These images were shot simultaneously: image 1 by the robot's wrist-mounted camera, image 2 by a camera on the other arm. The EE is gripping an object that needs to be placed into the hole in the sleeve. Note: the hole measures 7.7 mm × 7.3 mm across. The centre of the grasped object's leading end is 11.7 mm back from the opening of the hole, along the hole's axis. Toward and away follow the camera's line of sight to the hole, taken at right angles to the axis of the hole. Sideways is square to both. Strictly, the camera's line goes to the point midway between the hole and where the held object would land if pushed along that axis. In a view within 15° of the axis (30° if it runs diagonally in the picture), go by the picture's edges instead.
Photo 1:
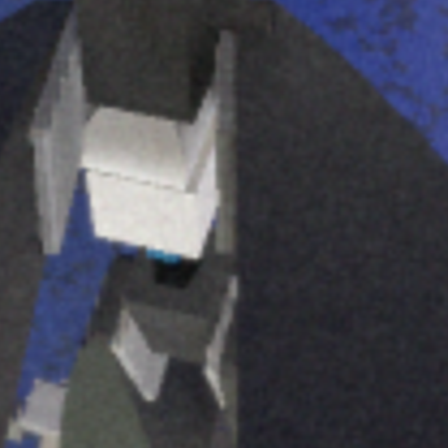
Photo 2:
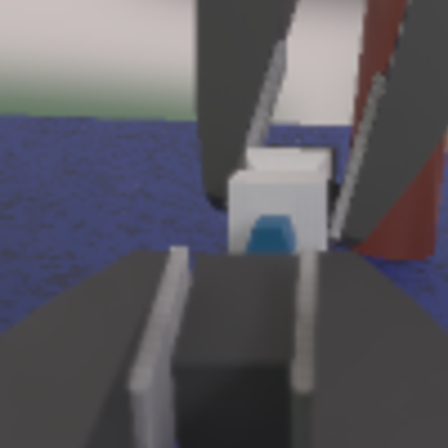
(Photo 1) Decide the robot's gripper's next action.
Swing the object's back end 11° to the left and 9° toward the viewer, pivoting on its tip. Shift the object 2 mm away from the viewer. Then slide it straight in.
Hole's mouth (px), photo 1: [176, 264]
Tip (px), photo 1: [168, 242]
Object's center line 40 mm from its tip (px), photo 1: [152, 22]
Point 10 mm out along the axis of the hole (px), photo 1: [164, 235]
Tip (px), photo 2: [267, 248]
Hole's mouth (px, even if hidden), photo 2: [252, 299]
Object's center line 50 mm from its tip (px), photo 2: [298, 187]
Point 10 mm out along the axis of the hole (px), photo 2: [257, 262]
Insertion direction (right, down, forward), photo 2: [-0.01, 0.38, -0.93]
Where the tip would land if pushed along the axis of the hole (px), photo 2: [262, 290]
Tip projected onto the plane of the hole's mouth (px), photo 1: [181, 274]
